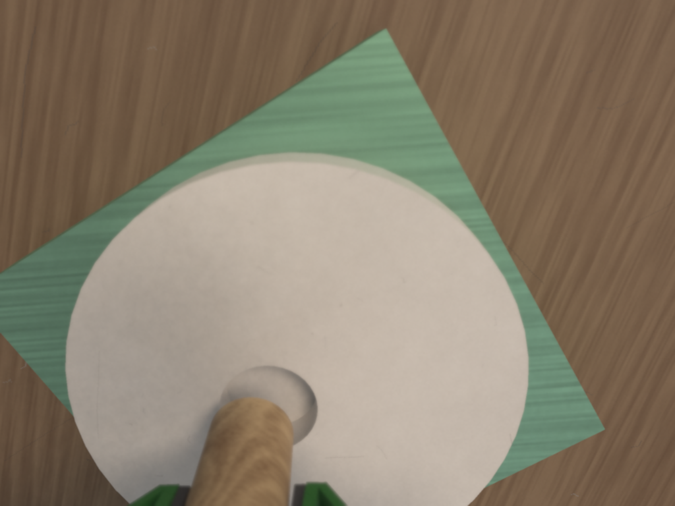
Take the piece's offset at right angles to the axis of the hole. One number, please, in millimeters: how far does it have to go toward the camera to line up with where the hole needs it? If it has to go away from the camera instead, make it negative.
+2.0 mm
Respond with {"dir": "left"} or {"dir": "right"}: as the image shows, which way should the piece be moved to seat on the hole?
{"dir": "right"}
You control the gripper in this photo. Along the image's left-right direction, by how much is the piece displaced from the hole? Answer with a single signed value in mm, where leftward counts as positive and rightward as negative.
+2.6 mm
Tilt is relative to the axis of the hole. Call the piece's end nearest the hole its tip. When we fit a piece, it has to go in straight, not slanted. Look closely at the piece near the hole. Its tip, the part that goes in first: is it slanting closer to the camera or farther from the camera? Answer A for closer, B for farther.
B
